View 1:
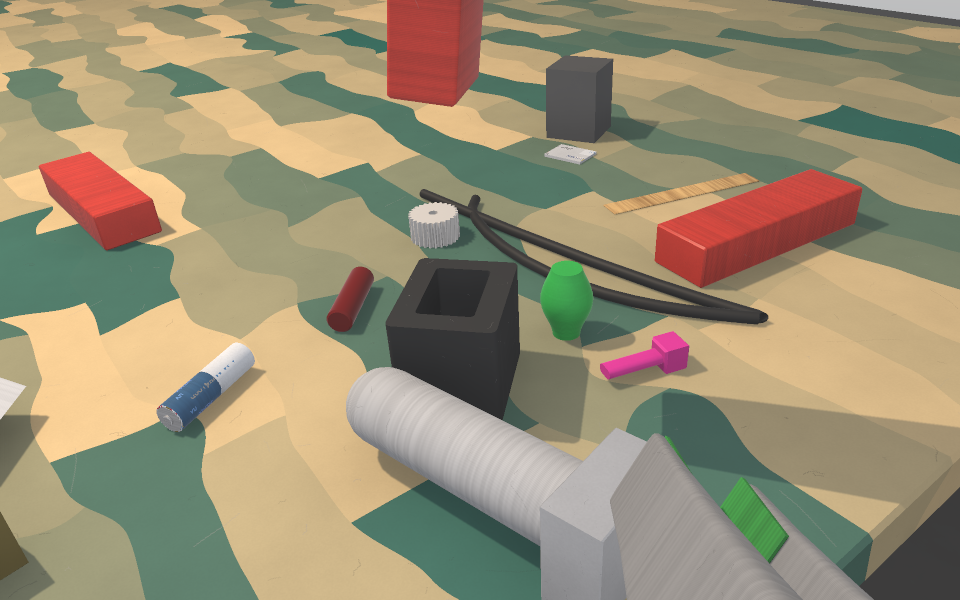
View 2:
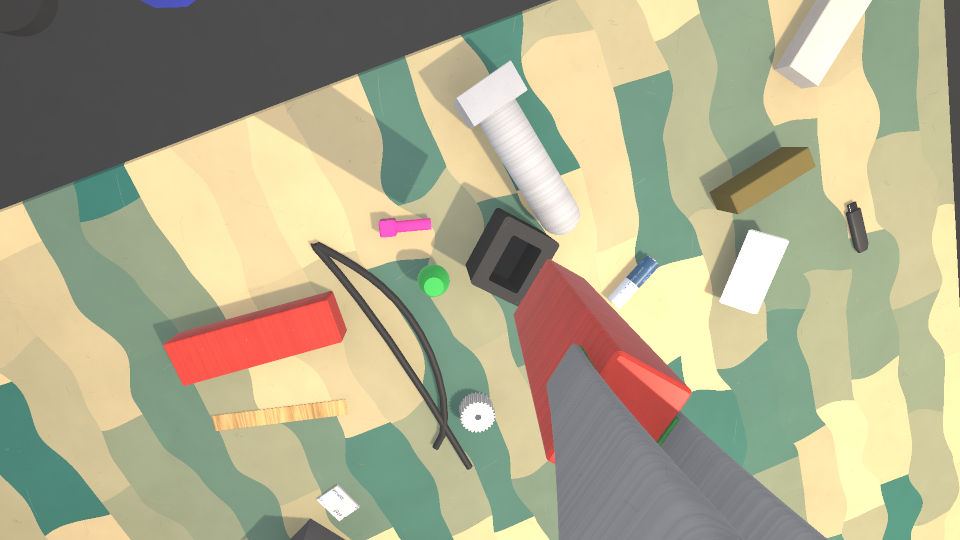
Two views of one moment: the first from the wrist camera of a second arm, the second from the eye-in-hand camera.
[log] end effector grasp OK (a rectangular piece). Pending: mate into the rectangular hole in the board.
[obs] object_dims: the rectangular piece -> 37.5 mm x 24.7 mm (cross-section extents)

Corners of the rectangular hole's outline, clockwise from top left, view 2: (512, 234), (542, 250), (517, 294), (487, 279)
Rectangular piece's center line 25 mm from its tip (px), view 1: (437, 15)
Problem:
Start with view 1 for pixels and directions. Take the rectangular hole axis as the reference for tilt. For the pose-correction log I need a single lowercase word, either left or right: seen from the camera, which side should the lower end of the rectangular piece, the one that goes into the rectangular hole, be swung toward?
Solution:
right
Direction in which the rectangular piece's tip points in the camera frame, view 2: [0.00, -0.22, 0.98]
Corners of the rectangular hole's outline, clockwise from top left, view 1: (436, 267), (491, 270), (473, 317), (414, 313)
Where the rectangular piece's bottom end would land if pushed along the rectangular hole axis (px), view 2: (517, 259)
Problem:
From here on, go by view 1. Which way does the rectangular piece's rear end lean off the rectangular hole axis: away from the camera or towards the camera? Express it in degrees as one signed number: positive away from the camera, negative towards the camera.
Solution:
-1
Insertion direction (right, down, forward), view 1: [0.05, 0.85, 0.53]
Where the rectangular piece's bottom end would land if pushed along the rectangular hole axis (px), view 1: (452, 296)
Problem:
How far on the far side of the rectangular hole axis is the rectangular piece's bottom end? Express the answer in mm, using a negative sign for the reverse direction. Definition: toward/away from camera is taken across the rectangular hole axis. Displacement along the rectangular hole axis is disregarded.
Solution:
-4.6
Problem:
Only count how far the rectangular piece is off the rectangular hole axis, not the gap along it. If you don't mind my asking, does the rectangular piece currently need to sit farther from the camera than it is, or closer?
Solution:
farther
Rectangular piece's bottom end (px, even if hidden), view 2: (549, 297)
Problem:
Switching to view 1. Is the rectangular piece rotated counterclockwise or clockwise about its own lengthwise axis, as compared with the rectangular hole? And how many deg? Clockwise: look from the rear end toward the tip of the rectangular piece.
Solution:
Clockwise, 1 degree
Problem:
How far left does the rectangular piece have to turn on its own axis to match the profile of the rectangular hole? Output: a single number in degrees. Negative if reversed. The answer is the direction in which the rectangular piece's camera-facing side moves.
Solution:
-1
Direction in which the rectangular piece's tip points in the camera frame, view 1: [-0.07, 0.84, 0.54]
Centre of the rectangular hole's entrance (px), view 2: (515, 264)
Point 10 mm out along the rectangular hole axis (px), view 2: (517, 268)
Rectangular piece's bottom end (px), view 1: (434, 87)
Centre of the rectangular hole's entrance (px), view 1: (454, 291)
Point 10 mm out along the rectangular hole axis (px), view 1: (452, 271)
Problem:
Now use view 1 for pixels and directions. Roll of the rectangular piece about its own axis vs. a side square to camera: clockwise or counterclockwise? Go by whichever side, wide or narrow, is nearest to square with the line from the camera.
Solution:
Clockwise
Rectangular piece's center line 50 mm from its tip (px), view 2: (565, 329)
